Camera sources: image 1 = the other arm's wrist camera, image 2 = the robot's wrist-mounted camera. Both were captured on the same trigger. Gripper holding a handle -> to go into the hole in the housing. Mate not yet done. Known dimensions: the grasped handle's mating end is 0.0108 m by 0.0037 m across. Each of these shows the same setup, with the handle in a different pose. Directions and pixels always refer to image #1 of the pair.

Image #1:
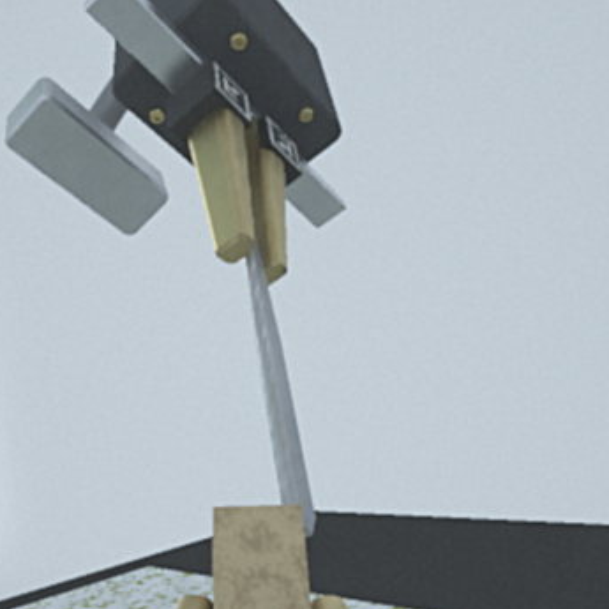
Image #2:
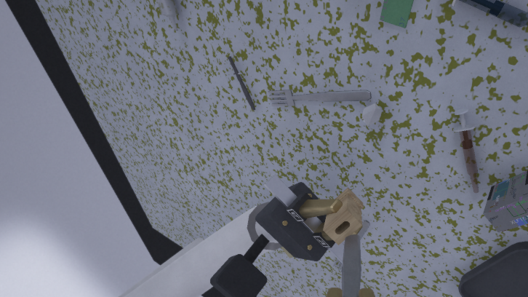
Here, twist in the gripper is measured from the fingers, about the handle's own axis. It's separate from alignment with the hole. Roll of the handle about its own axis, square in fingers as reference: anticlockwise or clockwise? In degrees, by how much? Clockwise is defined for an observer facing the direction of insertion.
12° anticlockwise
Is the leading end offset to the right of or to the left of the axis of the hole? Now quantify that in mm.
9 mm right
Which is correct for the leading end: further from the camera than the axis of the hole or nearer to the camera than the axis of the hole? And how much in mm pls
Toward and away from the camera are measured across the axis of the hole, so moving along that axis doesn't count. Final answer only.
2 mm further
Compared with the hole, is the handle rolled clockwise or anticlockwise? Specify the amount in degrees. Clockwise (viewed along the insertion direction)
31° clockwise
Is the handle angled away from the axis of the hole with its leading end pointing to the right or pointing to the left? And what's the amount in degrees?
5° right
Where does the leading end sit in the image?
[302, 530]

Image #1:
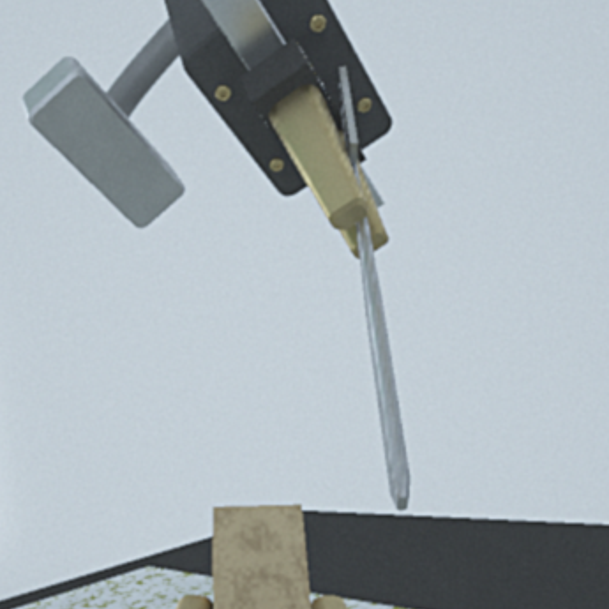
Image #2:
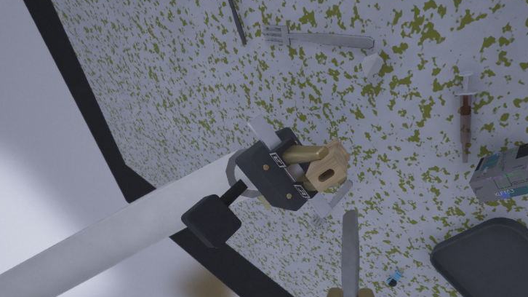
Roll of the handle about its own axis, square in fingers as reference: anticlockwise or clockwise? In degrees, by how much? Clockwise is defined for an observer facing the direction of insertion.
26° anticlockwise
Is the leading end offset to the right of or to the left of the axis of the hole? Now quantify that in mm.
30 mm right
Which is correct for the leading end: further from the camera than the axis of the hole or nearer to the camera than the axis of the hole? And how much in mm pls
4 mm further
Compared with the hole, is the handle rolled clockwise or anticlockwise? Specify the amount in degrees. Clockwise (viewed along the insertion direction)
9° clockwise
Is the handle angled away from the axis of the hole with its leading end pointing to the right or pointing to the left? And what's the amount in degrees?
2° left
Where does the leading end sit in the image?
[402, 504]

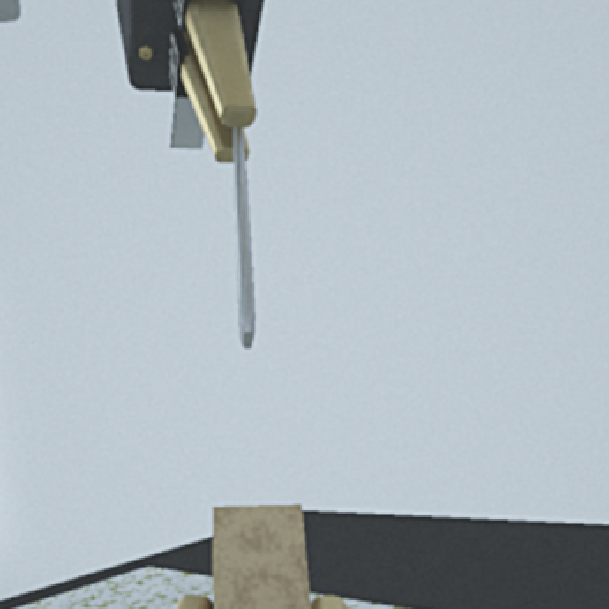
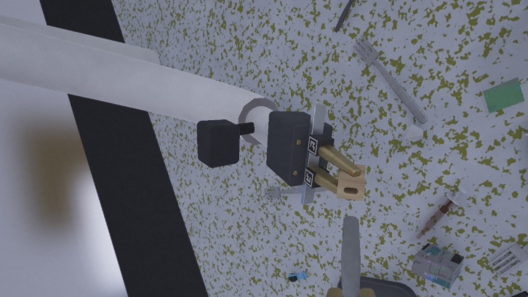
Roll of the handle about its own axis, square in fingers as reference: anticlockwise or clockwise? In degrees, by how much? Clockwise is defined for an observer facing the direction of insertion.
7° clockwise
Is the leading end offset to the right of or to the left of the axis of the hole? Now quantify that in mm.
1 mm right
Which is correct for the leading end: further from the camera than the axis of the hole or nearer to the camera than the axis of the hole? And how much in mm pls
1 mm further
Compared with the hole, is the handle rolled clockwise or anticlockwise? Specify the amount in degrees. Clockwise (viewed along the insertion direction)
0°
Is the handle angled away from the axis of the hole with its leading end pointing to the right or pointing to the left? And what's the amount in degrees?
0°
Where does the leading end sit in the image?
[247, 340]
